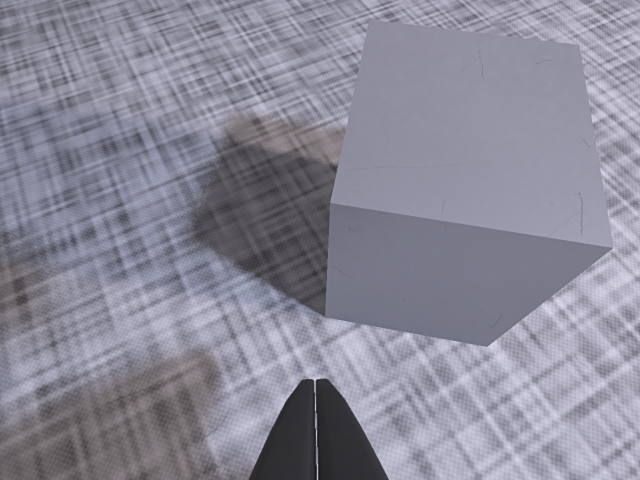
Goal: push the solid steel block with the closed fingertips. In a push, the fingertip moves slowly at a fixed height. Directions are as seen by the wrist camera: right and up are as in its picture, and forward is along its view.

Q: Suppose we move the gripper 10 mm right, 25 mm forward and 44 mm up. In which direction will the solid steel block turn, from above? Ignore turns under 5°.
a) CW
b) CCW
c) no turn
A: a

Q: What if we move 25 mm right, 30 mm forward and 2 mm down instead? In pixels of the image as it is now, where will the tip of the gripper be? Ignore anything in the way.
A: (402, 358)

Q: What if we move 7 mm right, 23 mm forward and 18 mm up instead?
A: (339, 294)

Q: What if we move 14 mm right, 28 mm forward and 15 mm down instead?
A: (362, 404)

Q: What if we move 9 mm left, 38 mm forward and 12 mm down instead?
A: (287, 384)

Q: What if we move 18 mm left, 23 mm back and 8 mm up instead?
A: (209, 386)

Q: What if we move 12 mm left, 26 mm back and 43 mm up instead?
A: (240, 178)

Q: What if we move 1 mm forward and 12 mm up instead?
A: (315, 334)
